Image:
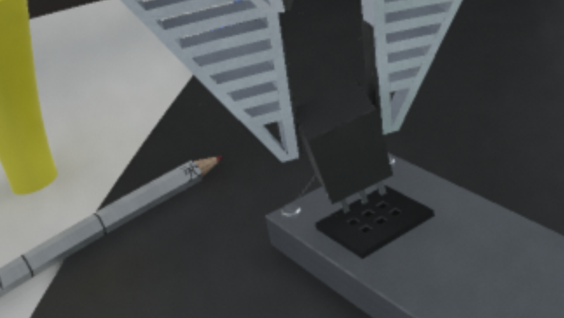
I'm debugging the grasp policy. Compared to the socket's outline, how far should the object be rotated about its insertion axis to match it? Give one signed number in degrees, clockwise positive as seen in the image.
-19°
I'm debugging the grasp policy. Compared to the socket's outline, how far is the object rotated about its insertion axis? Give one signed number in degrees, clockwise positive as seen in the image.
19°
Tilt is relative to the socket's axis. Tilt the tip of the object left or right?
Left
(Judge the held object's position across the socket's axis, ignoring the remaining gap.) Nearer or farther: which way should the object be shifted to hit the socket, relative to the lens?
Farther
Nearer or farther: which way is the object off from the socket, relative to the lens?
Nearer
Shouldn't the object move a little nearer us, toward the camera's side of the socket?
No
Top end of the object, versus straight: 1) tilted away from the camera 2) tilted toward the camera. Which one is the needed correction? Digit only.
1
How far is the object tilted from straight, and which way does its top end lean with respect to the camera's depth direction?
20 degrees, top end toward the camera
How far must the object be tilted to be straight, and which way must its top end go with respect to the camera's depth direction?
20 degrees, top end away from the camera
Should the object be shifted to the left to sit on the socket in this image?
No
